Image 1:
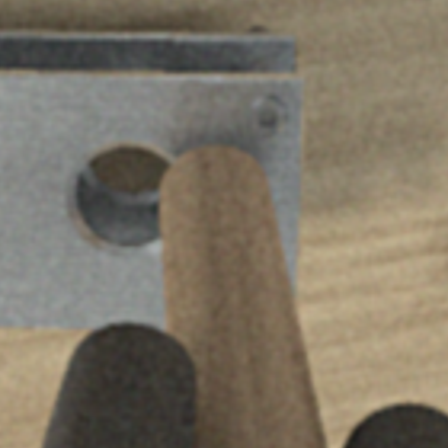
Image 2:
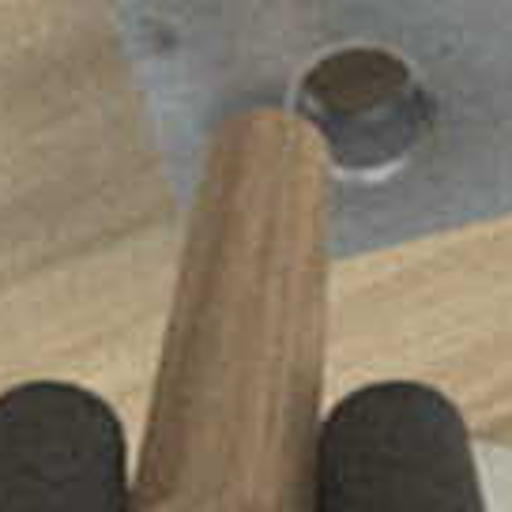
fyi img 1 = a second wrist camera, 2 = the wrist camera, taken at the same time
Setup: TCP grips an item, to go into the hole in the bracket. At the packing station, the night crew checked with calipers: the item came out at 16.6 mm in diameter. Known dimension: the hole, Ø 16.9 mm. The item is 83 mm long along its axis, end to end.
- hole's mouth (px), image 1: (129,199)
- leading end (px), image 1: (214,196)
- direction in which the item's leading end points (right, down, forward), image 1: [-0.08, -0.30, 0.95]
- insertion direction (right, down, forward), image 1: [-0.04, -0.30, 0.95]
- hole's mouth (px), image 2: (360,112)
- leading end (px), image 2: (267,167)
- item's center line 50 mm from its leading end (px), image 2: (241,371)
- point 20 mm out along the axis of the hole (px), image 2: (367,176)
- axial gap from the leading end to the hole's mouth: 3.8 mm
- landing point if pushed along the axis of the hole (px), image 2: (267,156)
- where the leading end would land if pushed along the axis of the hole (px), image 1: (214,186)
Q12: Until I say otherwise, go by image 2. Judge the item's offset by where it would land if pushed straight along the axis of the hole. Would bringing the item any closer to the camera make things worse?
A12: No
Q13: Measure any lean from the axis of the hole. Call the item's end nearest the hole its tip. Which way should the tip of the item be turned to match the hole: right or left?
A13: Left
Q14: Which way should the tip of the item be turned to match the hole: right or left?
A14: Left
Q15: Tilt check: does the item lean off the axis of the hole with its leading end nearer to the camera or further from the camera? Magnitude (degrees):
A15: nearer, 1 degree
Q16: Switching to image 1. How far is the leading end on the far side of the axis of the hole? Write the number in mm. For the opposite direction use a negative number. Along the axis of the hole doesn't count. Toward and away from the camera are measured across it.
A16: -2.9
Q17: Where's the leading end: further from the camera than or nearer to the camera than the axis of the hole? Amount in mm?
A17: nearer, 2.9 mm
